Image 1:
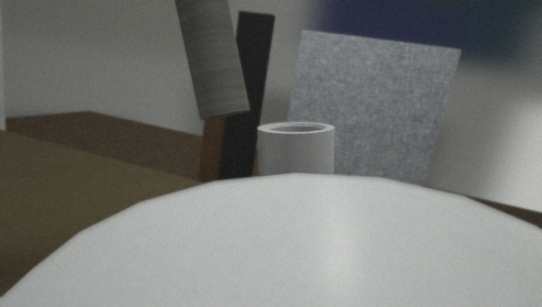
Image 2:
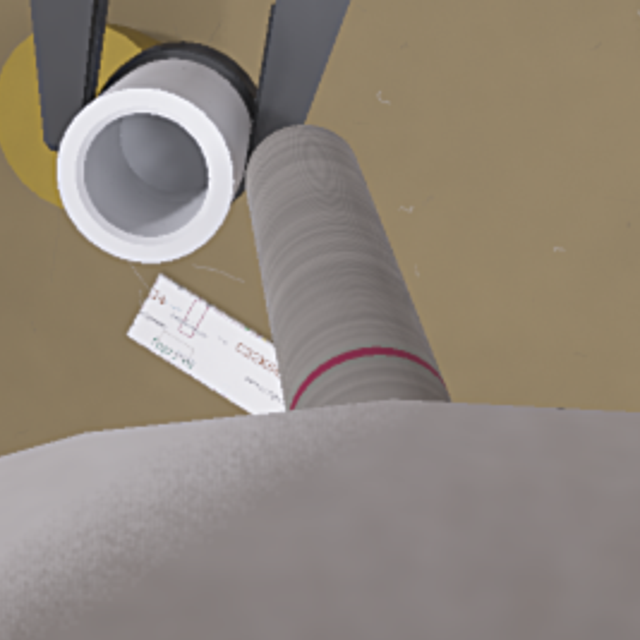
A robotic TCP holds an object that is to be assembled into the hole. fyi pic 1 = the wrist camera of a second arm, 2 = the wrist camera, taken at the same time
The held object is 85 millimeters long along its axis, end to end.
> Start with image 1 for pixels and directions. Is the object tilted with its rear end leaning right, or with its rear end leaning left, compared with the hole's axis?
left
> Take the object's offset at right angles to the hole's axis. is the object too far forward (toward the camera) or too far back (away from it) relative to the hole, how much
too far forward, 2.4 mm
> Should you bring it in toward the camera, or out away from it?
Out away from it
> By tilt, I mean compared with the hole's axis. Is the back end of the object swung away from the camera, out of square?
Yes
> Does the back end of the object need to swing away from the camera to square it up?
No
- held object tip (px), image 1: (225, 115)
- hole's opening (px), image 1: (295, 127)
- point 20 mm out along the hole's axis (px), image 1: (295, 53)
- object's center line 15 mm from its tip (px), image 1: (213, 59)
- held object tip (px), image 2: (302, 179)
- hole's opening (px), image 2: (145, 177)
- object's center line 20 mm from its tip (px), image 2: (323, 252)
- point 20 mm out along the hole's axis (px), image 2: (113, 218)
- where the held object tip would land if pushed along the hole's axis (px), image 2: (304, 172)
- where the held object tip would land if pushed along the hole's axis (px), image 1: (226, 130)
